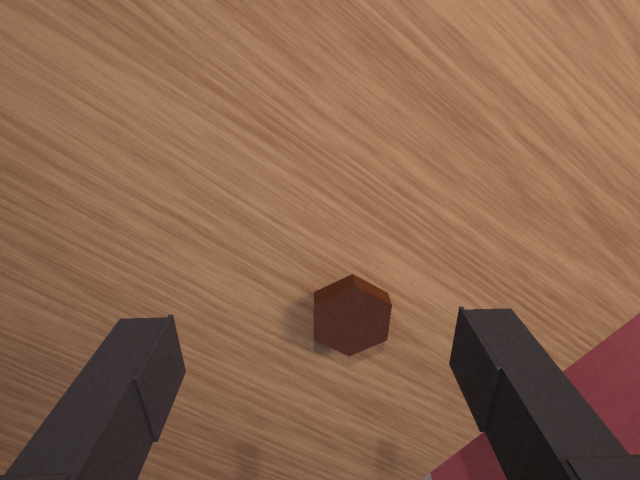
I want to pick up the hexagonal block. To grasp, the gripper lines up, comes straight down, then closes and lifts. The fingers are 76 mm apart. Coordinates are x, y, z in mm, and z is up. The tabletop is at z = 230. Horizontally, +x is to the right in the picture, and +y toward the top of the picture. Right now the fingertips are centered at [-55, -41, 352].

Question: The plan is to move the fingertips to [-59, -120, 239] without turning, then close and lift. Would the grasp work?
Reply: No

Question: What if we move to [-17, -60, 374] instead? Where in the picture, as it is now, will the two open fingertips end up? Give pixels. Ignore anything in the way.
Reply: [318, 463] and [623, 454]

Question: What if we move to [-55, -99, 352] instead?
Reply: [207, 475] and [427, 468]
